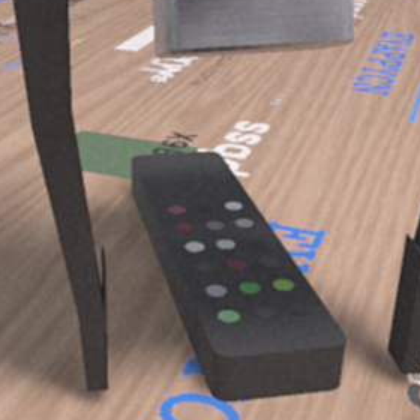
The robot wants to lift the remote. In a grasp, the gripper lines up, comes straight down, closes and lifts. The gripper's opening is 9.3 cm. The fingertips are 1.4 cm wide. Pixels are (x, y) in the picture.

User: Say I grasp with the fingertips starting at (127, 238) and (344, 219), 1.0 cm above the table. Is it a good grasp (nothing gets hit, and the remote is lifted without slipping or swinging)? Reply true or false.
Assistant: true
